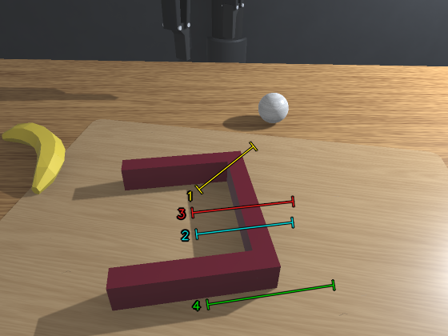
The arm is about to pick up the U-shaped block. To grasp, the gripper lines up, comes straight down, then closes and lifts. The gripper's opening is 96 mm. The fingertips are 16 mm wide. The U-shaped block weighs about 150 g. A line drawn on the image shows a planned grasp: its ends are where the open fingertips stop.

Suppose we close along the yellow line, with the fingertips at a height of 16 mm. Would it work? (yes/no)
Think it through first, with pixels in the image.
Open fingertips: (199, 189) and (253, 146)
Way in: clear.
The fingers overlap it by 10 mm from their tips.
Width at the pads: 34 mm
Once gripped, the pads press on it about 20° from head-on.
Weight: about 150 g
Center of mass: (207, 213), 72 mm horizontally from the middle of where it's gripped
The pads can hold that.
Answer: yes
